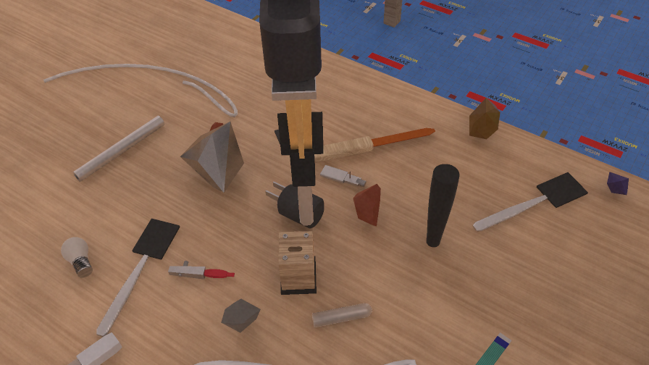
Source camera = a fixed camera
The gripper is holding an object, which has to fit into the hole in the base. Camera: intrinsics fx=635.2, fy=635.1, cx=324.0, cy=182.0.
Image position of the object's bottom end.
[306, 224]

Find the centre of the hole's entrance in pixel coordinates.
[295, 249]

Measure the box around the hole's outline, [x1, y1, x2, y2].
[288, 246, 302, 251]

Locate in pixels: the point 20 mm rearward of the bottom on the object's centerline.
[305, 209]

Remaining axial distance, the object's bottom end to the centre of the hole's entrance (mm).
27.9 mm

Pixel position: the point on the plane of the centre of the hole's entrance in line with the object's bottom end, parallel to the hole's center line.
[308, 243]

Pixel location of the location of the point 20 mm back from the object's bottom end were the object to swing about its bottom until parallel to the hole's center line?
[305, 209]

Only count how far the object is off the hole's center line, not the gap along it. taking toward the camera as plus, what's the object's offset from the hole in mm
-4.2 mm

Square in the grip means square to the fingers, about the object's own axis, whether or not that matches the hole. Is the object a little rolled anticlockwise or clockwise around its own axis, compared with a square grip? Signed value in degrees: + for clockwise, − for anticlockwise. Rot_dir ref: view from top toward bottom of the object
0.0

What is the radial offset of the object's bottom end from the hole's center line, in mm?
12.1
